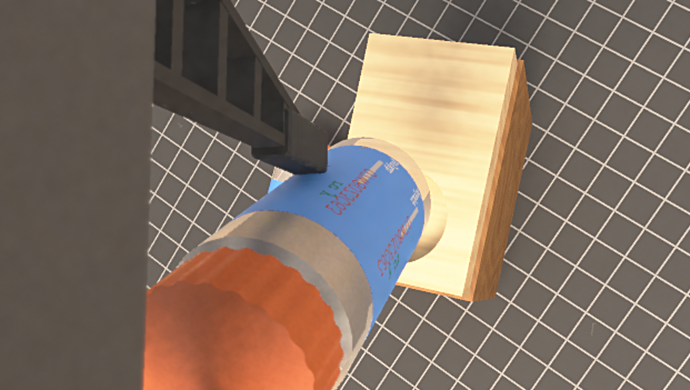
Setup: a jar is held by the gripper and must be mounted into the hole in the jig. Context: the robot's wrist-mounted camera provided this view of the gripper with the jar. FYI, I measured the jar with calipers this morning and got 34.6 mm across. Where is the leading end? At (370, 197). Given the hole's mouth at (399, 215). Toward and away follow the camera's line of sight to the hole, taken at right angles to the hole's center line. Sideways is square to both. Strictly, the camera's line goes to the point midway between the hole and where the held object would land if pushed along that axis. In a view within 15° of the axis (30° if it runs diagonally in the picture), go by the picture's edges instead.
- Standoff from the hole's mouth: 66.3 mm
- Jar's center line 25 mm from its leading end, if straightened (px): (338, 181)
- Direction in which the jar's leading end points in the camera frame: [0.25, -0.43, 0.87]
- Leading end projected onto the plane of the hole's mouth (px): (423, 223)
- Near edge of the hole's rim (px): (442, 235)
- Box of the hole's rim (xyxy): [354, 167, 447, 263]

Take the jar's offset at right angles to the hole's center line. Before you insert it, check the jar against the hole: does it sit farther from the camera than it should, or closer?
Closer

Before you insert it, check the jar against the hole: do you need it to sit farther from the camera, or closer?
Farther
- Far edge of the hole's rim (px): (359, 196)

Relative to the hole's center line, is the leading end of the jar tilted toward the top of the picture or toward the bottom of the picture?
Up

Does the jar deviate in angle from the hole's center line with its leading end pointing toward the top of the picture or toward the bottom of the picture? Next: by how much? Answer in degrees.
25° up
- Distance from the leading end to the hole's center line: 9.9 mm
